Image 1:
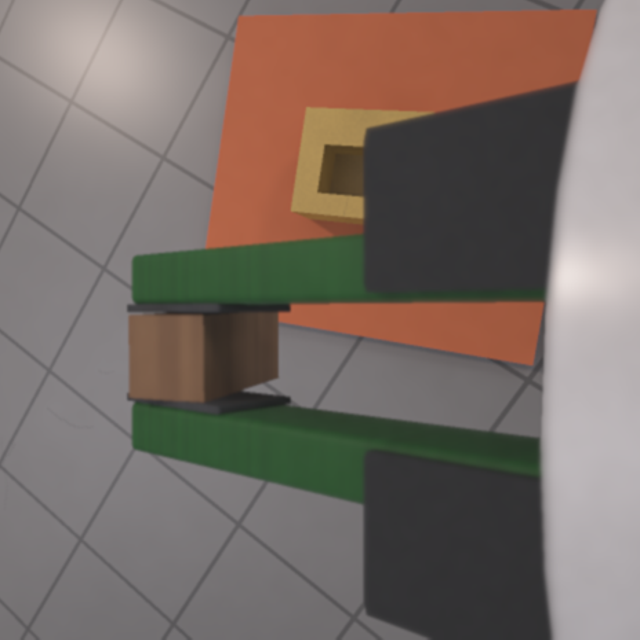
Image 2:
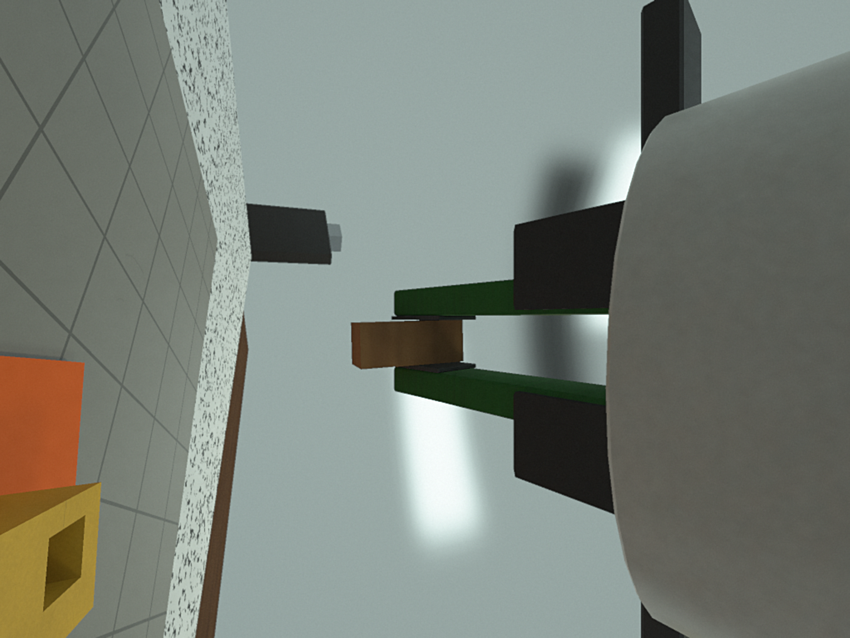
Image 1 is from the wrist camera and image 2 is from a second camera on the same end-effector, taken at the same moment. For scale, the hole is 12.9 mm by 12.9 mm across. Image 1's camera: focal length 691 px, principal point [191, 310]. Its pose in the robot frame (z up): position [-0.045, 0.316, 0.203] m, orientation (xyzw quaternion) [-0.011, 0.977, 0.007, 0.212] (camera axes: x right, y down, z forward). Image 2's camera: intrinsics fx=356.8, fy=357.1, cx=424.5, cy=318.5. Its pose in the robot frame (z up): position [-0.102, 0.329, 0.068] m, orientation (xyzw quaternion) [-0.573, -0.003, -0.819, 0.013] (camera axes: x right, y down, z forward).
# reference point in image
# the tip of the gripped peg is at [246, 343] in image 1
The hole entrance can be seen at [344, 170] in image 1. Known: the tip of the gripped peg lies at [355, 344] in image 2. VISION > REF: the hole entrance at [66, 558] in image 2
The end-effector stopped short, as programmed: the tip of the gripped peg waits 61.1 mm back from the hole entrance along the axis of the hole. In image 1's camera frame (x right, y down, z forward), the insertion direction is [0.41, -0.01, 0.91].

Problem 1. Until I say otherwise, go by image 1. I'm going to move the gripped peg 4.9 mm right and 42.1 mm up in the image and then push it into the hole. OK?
Not yet. Tilt the gripped peg's tail end 2.6° right, pivoting on its tip. Turn it 9.1° clockwise, as seen from its tail end. Then make that move, and guide it straight in.
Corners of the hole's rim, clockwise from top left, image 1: [324, 144], [373, 147], [365, 197], [317, 192]
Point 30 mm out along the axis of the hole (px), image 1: [315, 146]
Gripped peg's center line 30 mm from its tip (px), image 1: [167, 357]
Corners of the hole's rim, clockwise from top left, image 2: [49, 538], [85, 514], [81, 576], [42, 612]
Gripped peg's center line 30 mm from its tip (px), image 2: [451, 339]
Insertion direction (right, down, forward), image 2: [-0.94, 0.01, -0.34]
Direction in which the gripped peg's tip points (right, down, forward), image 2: [-0.92, 0.02, -0.38]
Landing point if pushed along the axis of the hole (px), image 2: [77, 354]
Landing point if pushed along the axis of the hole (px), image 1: [326, 331]
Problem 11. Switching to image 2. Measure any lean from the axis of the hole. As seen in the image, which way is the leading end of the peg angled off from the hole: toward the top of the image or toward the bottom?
bottom
